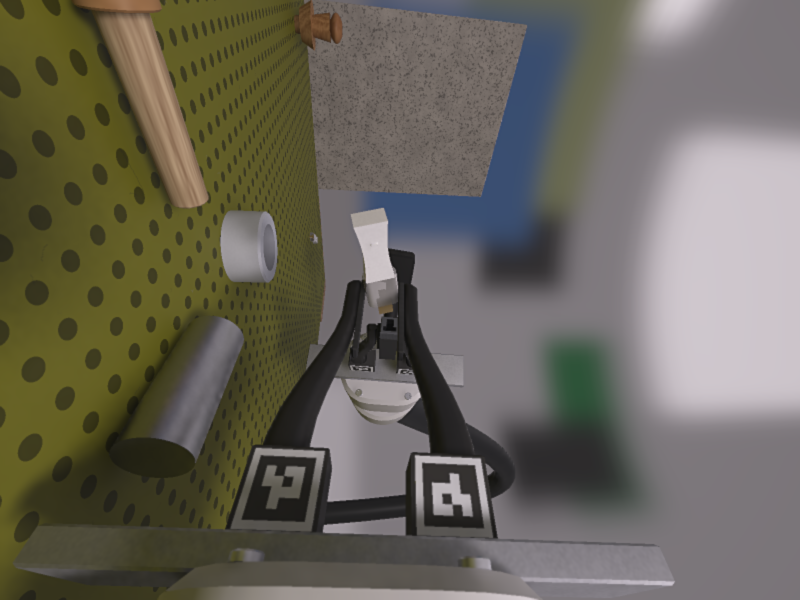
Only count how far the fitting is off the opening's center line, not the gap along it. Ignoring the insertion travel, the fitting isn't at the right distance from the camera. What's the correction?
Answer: Move it farther from the camera.

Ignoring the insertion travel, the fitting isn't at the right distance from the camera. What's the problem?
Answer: It's too close to the camera.

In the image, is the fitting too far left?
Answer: Yes

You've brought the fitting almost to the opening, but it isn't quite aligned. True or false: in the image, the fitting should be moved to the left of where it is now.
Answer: False

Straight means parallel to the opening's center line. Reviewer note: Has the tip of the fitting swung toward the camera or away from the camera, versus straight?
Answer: The tip has swung 8° toward the camera.

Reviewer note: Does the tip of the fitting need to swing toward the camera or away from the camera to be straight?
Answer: The tip needs to swing 8° away from the camera.

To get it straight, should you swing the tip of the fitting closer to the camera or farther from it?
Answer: farther

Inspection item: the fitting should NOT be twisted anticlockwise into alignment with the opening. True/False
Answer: True

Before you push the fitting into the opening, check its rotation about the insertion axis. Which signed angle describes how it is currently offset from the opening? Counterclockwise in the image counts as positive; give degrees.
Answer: +15°

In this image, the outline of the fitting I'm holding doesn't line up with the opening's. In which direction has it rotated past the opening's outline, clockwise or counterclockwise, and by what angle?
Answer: Counterclockwise, 15°.

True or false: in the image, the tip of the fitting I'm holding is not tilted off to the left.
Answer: True

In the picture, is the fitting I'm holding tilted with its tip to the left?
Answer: No
